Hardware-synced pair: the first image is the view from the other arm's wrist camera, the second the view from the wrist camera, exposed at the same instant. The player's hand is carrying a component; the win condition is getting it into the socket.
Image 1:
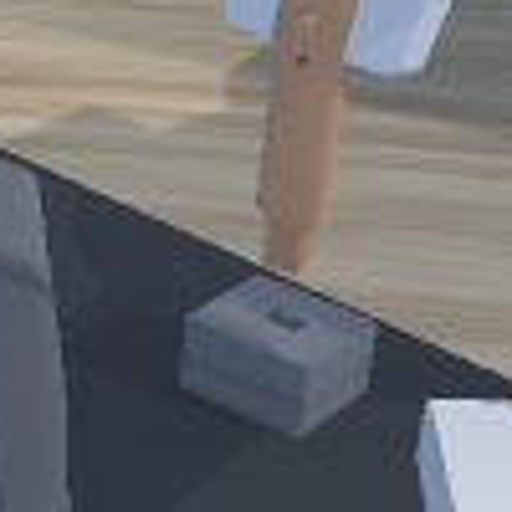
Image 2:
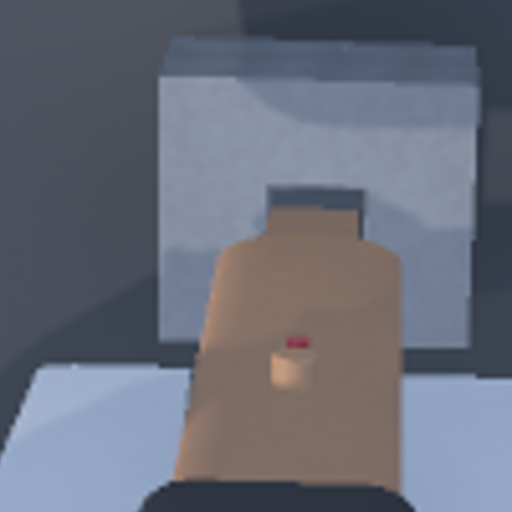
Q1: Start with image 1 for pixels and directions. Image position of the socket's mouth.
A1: (282,319)

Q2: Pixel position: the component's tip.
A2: (283,266)

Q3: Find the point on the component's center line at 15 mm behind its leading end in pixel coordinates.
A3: (300,137)

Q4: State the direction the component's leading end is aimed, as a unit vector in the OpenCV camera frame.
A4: [-0.05, 0.81, 0.58]

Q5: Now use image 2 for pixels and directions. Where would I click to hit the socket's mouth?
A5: (316,214)

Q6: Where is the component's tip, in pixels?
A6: (313,229)

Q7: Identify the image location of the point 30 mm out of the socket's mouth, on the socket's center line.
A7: (295,415)

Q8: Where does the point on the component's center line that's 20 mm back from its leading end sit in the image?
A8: (300,357)

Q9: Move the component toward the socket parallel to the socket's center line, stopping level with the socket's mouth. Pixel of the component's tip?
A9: (317,190)

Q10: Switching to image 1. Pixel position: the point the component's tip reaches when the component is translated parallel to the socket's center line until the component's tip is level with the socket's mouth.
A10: (275,323)

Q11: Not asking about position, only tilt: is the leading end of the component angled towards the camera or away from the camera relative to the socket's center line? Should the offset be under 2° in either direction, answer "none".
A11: none

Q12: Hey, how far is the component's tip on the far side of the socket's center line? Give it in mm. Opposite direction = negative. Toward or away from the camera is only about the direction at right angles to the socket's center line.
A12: -1
